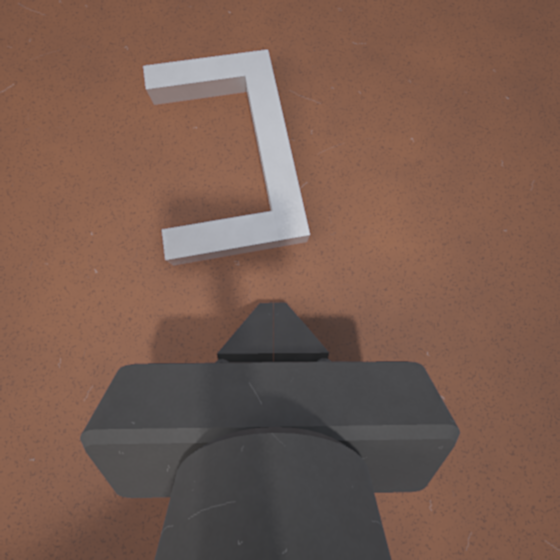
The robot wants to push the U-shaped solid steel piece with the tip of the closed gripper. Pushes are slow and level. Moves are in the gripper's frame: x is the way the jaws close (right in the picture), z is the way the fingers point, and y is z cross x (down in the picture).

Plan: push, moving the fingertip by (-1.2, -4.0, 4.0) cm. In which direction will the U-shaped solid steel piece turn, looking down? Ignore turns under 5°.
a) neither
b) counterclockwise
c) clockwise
a

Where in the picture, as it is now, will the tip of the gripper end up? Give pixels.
(251, 205)

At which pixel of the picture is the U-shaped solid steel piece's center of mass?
(241, 148)
